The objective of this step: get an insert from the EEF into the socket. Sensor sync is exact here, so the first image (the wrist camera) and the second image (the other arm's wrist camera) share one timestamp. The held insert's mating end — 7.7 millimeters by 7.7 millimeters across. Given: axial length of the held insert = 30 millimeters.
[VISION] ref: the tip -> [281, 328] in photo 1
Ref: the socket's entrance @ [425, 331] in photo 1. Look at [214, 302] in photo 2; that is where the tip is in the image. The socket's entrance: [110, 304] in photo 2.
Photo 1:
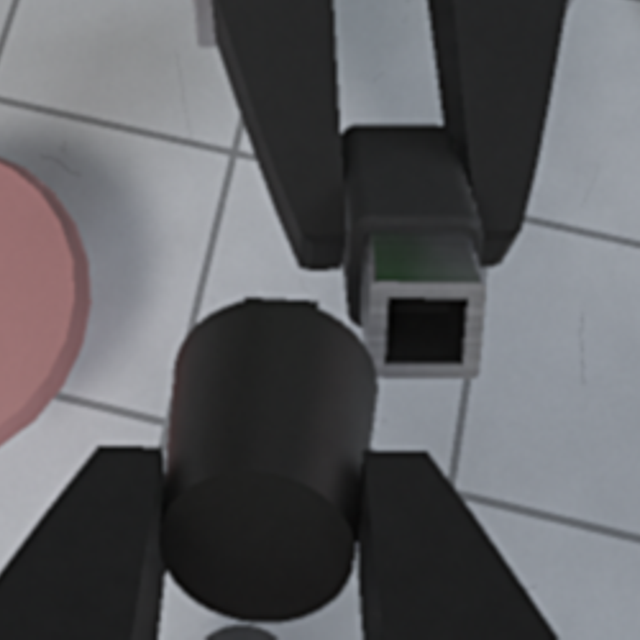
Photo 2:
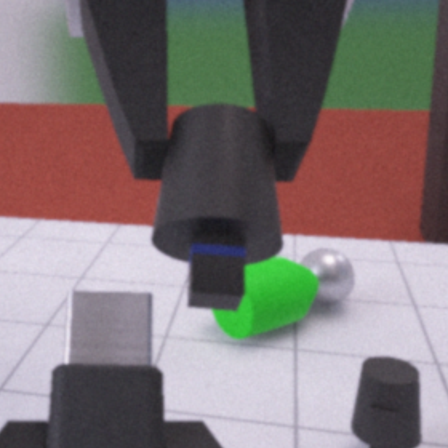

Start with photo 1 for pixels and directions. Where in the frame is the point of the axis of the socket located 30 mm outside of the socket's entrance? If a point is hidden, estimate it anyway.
[471, 559]
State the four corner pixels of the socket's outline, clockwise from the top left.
[389, 298], [466, 299], [461, 363], [386, 362]
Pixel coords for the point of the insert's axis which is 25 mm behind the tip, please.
[261, 507]
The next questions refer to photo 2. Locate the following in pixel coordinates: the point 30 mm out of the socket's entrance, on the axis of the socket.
[115, 128]
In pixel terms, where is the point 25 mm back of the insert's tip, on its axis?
[218, 153]
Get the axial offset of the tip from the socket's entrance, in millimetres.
0 mm
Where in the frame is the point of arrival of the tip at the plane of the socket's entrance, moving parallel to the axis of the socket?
[215, 305]
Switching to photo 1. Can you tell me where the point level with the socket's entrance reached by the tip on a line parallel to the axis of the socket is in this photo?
[281, 326]
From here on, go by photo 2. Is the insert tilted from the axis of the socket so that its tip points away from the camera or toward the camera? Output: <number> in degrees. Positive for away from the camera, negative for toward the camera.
-0.3
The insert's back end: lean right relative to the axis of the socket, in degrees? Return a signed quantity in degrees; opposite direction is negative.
3.9
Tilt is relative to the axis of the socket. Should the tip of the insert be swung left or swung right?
It should be swung right.
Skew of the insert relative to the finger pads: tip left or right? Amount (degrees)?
left, 3.9°
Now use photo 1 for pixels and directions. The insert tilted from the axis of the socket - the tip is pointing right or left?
right
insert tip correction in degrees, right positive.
-3.9
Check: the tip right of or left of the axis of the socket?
left
